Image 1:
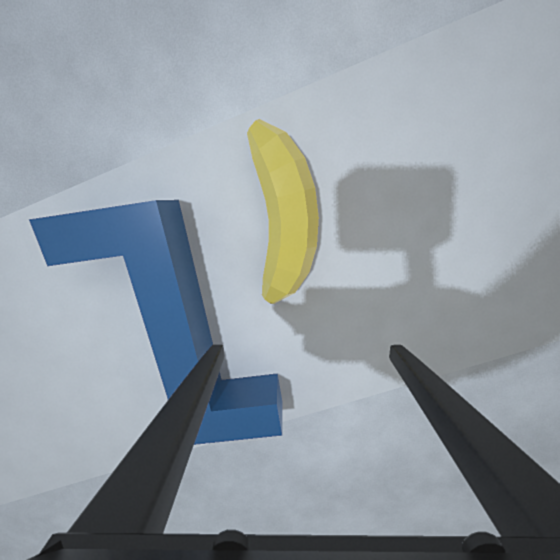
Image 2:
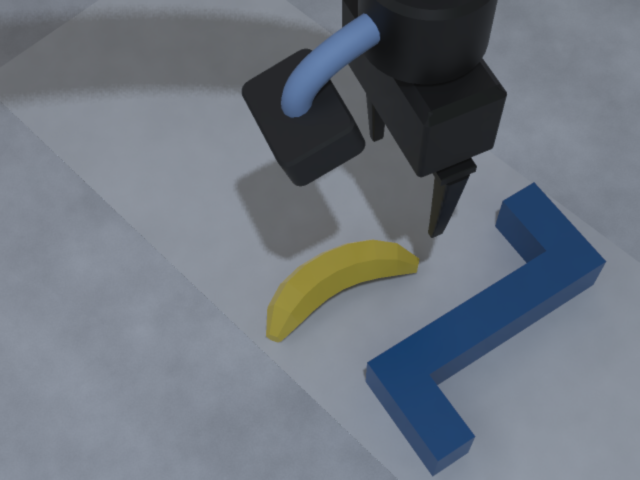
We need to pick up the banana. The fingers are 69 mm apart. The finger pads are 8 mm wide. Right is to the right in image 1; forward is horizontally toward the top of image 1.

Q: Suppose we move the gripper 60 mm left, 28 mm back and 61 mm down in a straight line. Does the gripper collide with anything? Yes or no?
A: Yes
